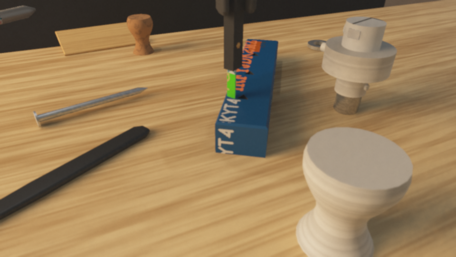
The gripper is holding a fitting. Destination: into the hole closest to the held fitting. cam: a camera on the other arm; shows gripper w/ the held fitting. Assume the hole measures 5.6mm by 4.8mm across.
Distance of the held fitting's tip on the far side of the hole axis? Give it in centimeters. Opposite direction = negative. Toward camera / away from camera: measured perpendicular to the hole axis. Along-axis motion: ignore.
+0.04
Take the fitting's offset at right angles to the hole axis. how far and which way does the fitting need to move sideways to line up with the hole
5.3 mm right
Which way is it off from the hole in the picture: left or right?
Left
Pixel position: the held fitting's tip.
(232, 96)
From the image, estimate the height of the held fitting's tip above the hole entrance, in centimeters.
0.02 cm
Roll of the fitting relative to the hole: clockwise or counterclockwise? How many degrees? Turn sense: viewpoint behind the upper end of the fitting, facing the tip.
Unclear from this view: probably between 69.0° clockwise and 20.0° clockwise. I'd look again from closer, or from another side.
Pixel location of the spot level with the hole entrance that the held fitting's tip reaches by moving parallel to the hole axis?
(232, 96)
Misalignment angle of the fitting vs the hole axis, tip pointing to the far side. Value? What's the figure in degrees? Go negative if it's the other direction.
+0.3
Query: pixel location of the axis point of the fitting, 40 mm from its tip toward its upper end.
(233, 17)
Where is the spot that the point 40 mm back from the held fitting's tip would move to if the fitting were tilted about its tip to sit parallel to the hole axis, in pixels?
(234, 17)
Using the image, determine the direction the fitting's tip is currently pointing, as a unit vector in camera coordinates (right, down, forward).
[-0.01, 0.83, 0.55]
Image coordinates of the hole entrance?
(242, 97)
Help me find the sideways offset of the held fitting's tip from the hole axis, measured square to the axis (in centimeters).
0.53 cm
